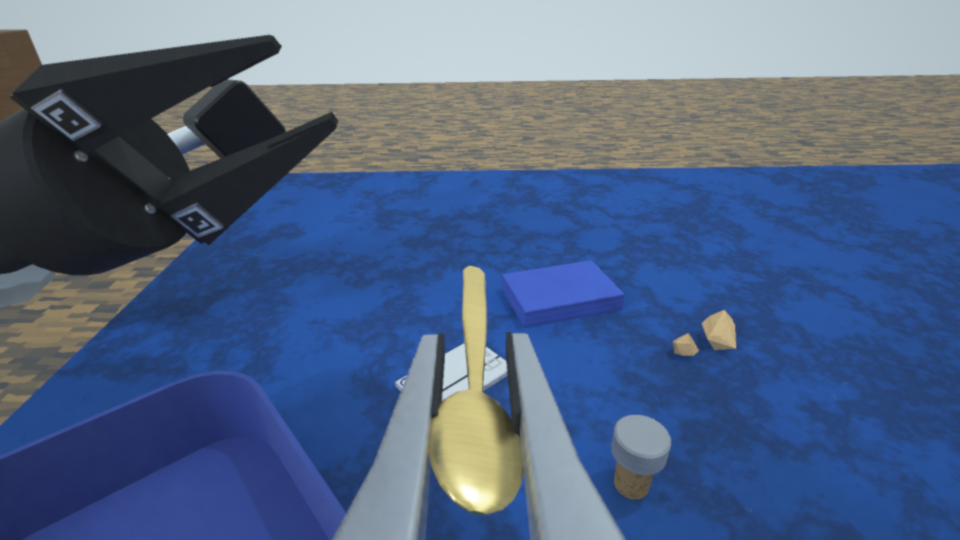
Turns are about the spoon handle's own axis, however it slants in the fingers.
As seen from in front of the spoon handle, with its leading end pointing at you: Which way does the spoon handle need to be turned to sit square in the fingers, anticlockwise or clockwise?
Clockwise

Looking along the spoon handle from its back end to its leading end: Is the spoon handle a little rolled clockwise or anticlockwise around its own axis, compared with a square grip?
Clockwise

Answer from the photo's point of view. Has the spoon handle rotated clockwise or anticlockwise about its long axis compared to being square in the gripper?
Clockwise

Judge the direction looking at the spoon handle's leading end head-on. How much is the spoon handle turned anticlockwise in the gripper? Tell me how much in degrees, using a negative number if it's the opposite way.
18
